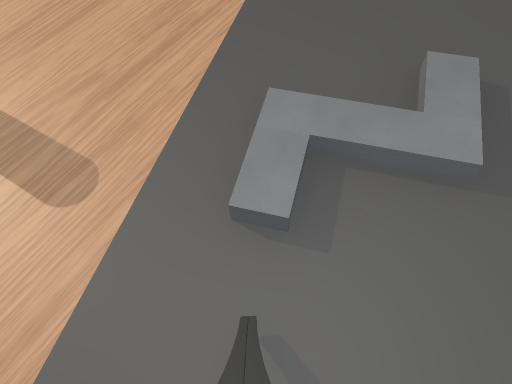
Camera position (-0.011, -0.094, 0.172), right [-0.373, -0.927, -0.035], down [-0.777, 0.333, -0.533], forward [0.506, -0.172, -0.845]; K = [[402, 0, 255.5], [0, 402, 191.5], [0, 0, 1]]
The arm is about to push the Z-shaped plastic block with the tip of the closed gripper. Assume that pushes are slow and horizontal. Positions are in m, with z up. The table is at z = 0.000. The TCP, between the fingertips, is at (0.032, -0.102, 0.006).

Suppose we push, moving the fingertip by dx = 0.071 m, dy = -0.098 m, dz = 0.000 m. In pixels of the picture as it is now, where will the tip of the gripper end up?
(369, 125)

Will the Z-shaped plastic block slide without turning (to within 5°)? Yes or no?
Yes
